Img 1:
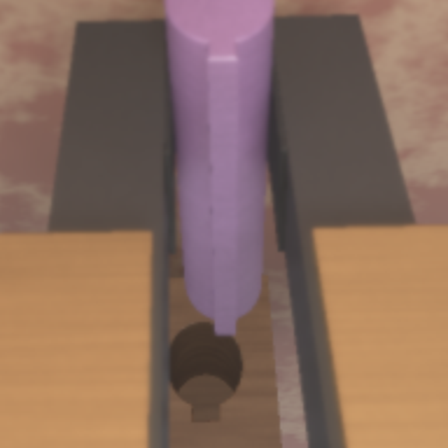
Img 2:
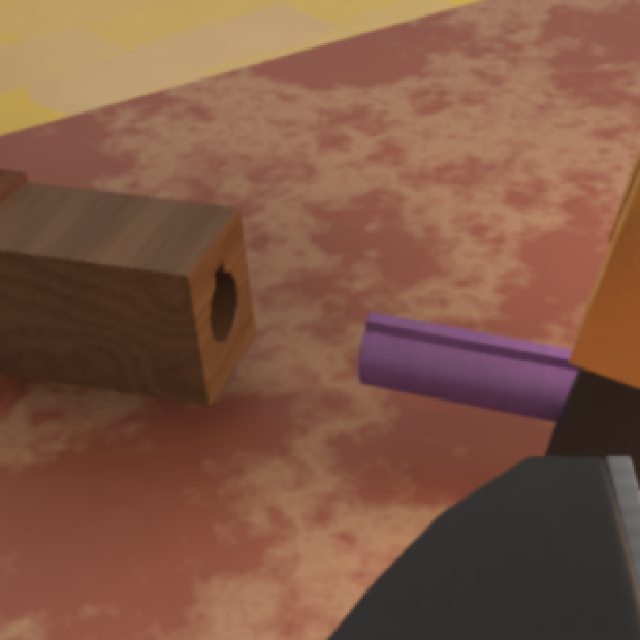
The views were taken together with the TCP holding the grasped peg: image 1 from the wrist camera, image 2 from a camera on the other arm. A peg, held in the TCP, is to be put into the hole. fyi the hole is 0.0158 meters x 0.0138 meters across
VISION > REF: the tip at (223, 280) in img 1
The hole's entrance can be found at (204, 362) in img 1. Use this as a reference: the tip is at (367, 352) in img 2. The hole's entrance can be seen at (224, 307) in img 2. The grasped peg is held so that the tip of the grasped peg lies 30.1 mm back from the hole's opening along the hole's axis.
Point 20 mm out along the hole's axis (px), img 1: (203, 323)
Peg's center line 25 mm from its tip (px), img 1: (221, 203)
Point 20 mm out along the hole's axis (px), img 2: (321, 321)
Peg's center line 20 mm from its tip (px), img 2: (468, 371)
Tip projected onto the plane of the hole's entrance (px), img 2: (219, 330)
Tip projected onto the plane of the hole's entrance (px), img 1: (222, 343)

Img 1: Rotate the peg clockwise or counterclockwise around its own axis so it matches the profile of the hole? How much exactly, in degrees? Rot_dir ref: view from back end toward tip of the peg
0°

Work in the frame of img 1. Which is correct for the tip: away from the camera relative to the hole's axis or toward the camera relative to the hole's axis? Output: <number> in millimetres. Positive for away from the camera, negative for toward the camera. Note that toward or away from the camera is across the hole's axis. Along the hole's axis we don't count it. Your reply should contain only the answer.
3.2

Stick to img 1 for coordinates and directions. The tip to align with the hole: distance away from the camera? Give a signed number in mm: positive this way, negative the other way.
-3.2

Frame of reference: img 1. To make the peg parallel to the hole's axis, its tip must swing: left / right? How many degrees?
0°

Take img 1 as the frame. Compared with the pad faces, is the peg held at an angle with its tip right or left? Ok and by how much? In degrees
0°

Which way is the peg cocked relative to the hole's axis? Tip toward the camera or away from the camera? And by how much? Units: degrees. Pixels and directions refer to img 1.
3° toward

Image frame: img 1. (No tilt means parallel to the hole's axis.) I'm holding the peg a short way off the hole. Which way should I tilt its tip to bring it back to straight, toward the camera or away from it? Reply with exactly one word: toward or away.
away

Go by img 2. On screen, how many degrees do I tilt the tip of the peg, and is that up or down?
3°, down

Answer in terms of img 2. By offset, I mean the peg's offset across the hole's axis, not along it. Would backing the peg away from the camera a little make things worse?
No
